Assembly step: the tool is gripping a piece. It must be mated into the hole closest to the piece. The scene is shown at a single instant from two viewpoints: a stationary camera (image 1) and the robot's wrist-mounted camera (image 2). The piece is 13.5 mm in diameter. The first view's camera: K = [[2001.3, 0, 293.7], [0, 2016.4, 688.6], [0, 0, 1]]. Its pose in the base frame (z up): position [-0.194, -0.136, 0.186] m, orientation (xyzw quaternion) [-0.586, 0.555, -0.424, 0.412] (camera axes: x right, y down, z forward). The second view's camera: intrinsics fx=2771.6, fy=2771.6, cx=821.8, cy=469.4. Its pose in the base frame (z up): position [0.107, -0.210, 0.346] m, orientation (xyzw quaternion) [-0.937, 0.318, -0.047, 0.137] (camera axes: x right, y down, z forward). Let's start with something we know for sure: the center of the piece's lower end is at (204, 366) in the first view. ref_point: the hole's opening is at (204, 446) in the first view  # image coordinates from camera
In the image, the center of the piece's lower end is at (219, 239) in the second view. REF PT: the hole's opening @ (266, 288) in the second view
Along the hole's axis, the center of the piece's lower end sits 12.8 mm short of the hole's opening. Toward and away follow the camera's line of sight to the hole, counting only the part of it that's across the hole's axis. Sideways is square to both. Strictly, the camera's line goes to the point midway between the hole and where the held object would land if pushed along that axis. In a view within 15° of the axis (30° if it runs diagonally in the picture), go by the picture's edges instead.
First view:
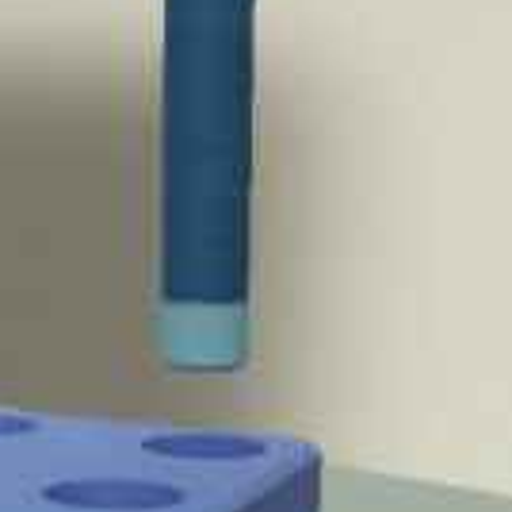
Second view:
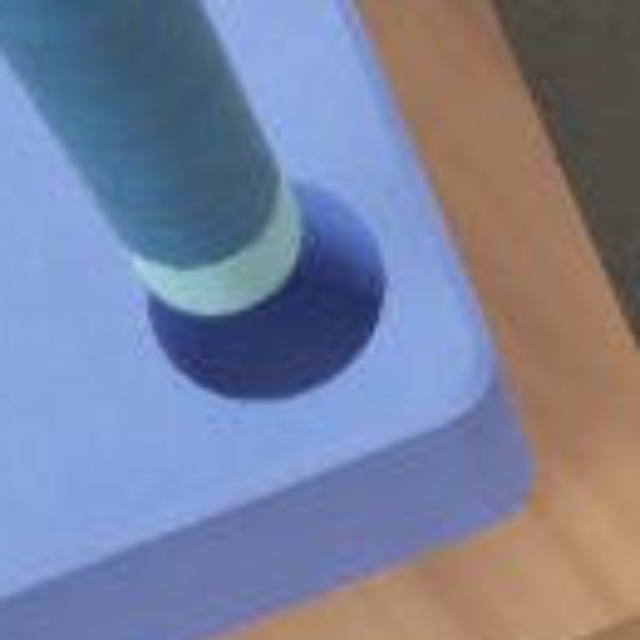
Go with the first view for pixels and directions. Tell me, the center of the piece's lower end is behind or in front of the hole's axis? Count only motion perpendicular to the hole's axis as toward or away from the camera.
in front
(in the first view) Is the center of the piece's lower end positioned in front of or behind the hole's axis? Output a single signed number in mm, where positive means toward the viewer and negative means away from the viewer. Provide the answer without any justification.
+1.3
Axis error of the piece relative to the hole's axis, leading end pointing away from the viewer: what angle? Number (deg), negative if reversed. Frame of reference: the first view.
-1
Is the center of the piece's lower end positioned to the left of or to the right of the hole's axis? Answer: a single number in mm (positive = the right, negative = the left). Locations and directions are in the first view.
-0.4
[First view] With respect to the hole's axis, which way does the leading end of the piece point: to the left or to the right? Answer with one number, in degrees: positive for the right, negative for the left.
+1
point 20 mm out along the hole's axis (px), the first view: (207, 318)
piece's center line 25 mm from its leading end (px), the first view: (206, 200)
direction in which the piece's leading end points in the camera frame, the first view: [-0.03, 0.96, 0.29]
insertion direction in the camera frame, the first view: [-0.04, 0.95, 0.30]
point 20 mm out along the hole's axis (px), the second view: (217, 198)
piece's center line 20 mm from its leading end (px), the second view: (163, 136)
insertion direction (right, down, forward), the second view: [0.00, 0.29, 0.96]
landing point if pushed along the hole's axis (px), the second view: (251, 295)
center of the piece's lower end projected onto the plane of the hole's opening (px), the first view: (201, 448)
